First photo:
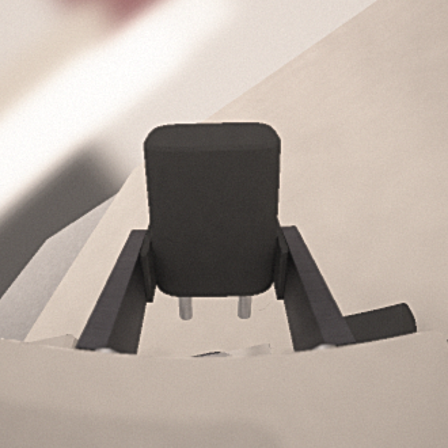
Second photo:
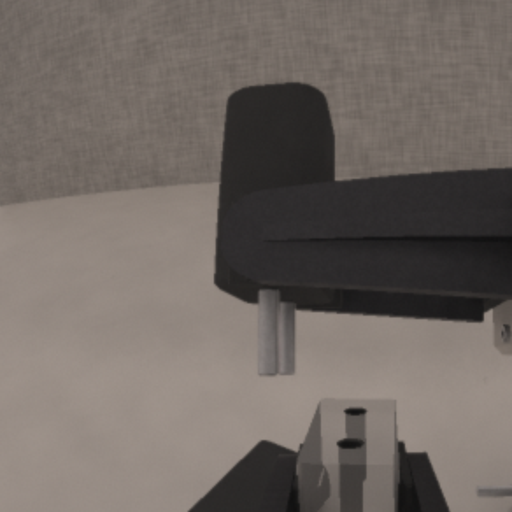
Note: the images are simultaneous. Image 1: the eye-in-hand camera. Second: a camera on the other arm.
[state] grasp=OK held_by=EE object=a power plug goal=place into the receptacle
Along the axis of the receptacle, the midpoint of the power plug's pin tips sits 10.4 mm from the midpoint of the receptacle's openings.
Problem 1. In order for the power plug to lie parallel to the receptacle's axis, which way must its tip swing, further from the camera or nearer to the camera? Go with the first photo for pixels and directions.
nearer
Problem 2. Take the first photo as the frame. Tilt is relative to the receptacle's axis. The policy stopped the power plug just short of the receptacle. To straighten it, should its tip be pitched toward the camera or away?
Its tip should be pitched toward the camera.
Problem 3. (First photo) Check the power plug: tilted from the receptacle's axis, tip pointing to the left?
yes
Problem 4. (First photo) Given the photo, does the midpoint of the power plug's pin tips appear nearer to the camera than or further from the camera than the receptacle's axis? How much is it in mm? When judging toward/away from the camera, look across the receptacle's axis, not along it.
further, 15 mm
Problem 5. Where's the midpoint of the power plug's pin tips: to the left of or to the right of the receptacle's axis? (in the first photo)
right
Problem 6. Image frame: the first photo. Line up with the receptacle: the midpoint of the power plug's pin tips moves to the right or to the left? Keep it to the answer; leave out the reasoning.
left
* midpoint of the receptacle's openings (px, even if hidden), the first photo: [212, 375]
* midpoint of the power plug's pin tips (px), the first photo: [215, 316]
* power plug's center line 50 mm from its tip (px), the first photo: [212, 179]
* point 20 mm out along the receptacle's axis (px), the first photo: [193, 335]
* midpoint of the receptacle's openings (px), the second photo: [353, 426]
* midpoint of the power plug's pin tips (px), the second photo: [278, 375]
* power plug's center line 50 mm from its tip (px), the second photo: [282, 164]
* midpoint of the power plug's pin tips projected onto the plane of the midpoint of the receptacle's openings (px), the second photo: [280, 418]
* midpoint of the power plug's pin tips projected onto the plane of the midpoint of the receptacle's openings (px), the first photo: [223, 336]
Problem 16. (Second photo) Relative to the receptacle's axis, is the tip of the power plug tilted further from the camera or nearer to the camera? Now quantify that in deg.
nearer, 15.0 degrees
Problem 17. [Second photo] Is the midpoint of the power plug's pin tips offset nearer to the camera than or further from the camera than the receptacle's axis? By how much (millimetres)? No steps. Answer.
further, 6 mm
